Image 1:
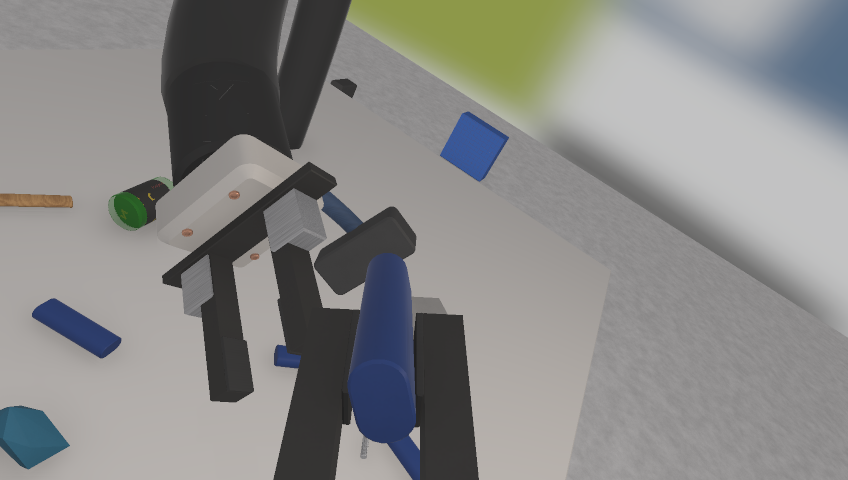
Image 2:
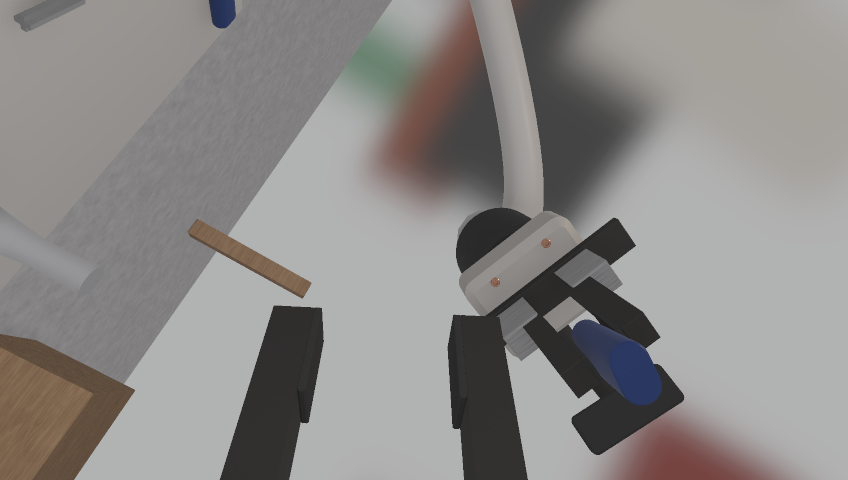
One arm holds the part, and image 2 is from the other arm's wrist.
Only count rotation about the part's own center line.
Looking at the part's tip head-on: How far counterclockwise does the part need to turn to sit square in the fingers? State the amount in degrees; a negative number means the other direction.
13

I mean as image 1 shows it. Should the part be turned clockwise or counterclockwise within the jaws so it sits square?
Clockwise
